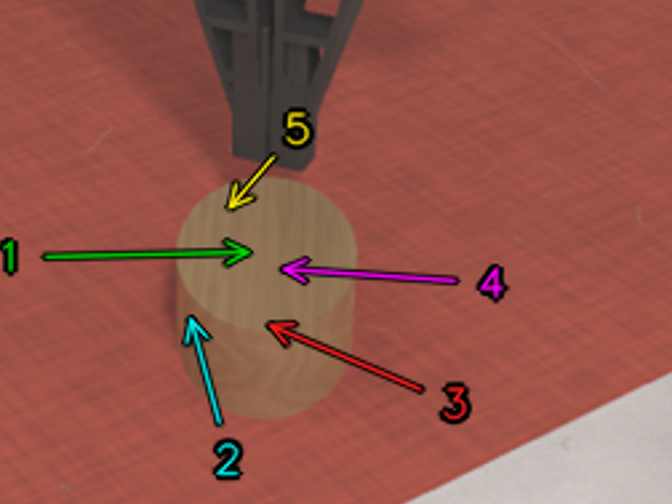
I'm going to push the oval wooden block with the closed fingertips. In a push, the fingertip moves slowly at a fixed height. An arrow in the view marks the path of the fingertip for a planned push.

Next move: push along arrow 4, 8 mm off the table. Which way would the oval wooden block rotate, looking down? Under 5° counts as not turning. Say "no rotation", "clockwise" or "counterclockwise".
counterclockwise
